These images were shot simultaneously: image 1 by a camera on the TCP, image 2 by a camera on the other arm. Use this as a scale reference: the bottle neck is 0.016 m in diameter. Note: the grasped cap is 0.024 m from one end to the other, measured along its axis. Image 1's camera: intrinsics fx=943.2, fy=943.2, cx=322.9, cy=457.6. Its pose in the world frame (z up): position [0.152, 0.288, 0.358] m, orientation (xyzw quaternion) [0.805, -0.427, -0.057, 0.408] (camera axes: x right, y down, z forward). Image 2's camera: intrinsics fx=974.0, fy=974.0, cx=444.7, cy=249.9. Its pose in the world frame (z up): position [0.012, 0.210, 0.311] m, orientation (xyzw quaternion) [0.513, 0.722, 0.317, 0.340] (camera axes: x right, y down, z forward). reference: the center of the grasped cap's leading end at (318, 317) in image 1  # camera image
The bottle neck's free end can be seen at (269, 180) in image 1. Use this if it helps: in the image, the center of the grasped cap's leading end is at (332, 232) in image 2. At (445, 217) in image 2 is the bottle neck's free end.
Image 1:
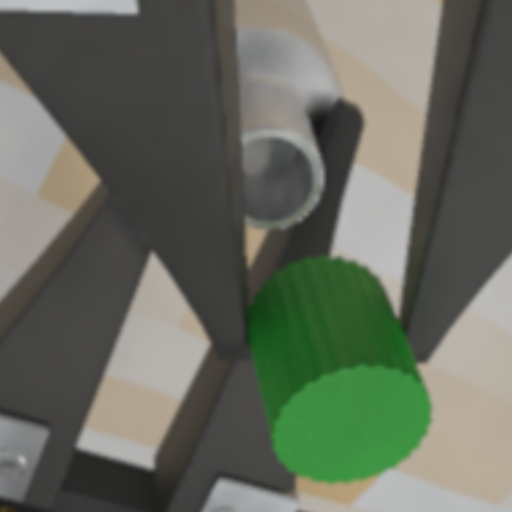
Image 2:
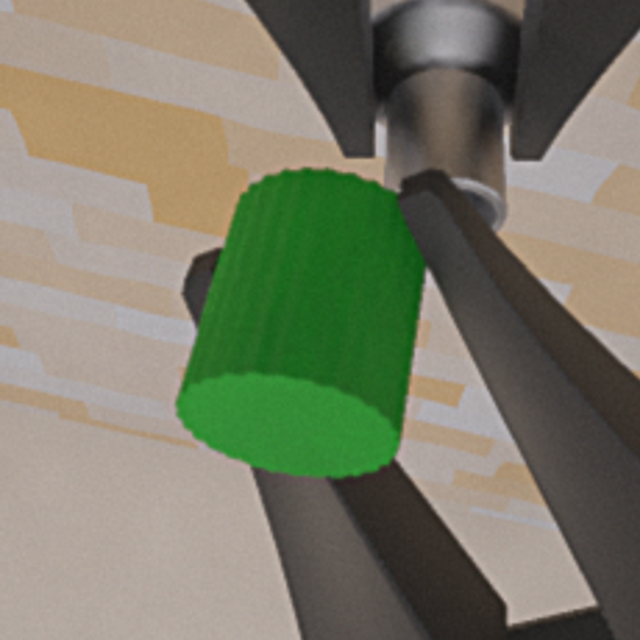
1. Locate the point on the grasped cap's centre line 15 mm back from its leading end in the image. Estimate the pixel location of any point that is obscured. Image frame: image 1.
(339, 383)
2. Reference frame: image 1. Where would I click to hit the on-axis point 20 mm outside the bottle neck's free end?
(282, 245)
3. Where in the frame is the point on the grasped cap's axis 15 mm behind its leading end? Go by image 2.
(306, 348)
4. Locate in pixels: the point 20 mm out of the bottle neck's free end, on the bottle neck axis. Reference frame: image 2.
(445, 358)
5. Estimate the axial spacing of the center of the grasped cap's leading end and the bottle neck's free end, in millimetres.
11
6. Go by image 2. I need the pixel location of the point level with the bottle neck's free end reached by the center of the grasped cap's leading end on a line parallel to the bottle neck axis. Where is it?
(338, 154)
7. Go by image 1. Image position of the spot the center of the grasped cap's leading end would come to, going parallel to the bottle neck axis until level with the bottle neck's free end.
(309, 280)
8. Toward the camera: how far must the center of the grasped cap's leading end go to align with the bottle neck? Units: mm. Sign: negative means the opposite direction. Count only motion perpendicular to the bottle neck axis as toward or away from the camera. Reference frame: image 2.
-12
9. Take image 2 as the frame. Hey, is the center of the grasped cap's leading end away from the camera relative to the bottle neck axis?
No
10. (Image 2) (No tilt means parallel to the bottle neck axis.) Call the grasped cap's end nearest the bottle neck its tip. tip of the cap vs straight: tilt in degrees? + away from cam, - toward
+3.4°
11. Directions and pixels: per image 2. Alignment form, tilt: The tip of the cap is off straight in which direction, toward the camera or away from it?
The tip is off straight by 3.4° away from the camera.
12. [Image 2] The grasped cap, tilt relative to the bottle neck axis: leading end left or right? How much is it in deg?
6.8 degrees right
